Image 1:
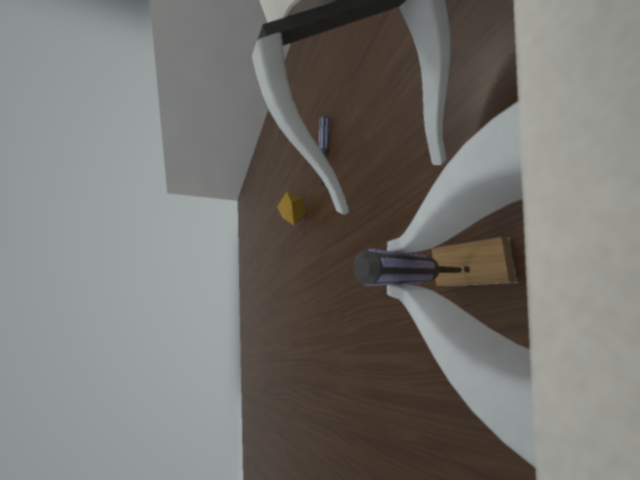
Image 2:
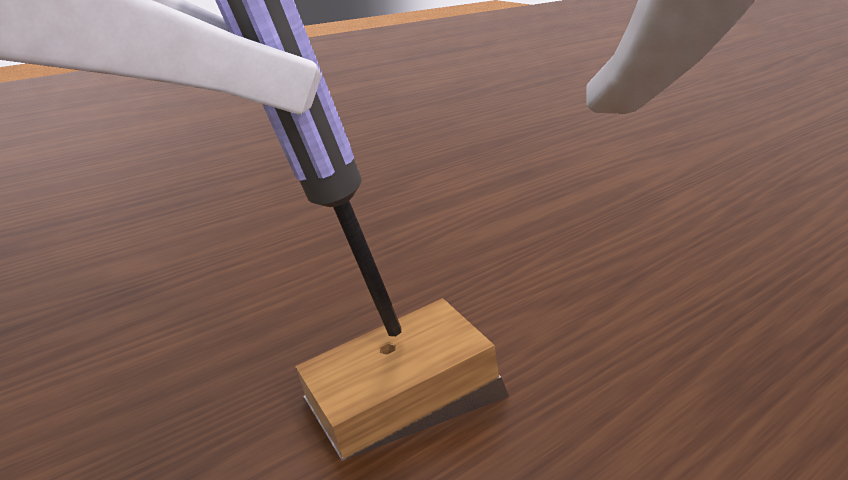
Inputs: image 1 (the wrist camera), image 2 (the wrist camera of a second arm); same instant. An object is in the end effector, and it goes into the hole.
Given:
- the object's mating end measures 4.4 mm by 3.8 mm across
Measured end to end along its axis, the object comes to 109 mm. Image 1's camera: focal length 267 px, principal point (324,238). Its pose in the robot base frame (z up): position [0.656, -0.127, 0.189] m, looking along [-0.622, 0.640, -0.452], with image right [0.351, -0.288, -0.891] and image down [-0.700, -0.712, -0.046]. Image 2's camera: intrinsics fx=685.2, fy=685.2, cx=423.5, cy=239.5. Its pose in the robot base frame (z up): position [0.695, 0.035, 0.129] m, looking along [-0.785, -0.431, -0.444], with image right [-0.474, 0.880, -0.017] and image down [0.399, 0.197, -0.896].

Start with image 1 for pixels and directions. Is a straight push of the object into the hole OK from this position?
No. Tilt the object's back end 8 degrees to the far side, pivoting on its tip. Roll it 6 degrees clockwise, as seen from its back end. Move the object 3.5 mm to the near side. Then push it straight in.
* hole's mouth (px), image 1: (466,269)
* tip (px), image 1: (458,270)
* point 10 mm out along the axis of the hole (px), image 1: (459,269)
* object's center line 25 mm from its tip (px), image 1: (444,269)
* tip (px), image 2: (395,332)
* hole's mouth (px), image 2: (387,348)
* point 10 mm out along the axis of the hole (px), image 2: (380,320)
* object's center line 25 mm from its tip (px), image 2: (366,263)
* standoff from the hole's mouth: 3.9 mm
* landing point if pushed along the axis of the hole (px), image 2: (397,342)
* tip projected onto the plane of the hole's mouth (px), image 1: (461,270)
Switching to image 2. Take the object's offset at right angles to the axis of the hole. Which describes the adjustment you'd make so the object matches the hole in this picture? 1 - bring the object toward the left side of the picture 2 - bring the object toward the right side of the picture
1
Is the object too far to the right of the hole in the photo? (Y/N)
Y
